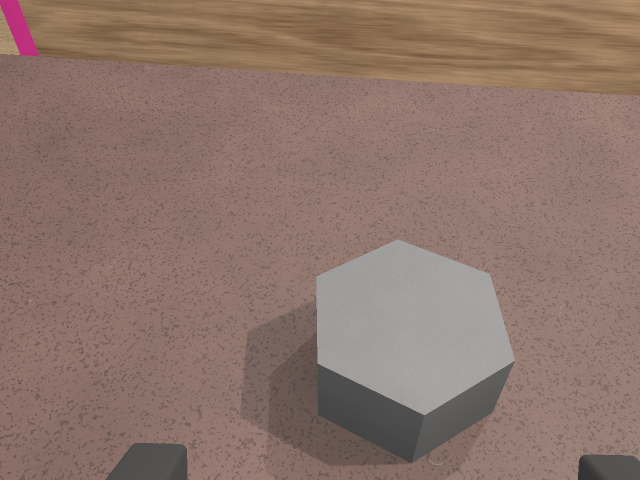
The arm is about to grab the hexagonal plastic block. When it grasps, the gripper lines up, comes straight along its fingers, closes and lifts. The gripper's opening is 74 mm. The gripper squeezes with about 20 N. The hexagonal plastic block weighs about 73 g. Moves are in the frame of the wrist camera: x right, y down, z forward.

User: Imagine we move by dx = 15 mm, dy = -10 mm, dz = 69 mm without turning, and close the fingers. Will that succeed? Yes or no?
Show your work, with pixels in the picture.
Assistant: Open fingertips: (286, 346) and (525, 352)
Their height above the table: 19 mm
Way in: clear.
The fingers overlap it by 22 mm from their tips.
Width at the pads: 55 mm
Once gripped, the pads press on it head-on.
Weight: about 73 g
Center of mass: (404, 344)
The pads can hold that.
Answer: Yes

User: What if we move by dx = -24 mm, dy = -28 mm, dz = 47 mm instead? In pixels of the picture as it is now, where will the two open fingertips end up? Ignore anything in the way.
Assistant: (140, 297) and (410, 303)
